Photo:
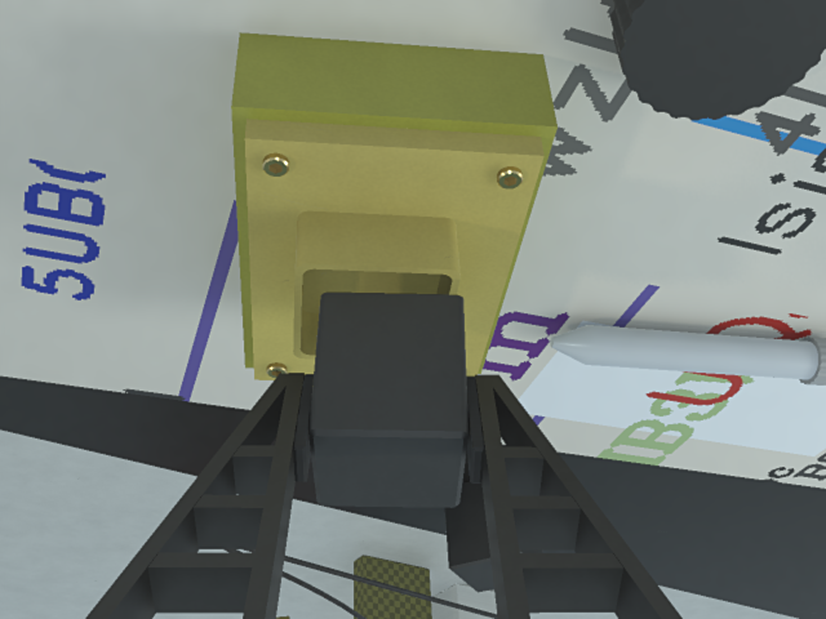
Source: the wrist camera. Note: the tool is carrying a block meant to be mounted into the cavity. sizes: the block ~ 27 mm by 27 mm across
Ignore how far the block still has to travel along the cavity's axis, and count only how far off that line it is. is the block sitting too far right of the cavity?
yes

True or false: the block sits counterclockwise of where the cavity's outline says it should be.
True.

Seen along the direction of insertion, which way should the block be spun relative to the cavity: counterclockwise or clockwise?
It should be spun clockwise.

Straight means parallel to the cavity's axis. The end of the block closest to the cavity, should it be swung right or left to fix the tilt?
It should be swung left.

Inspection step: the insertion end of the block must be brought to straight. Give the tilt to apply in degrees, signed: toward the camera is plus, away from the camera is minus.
1.8°

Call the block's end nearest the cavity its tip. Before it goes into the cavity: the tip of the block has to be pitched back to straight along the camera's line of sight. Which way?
Toward the lens
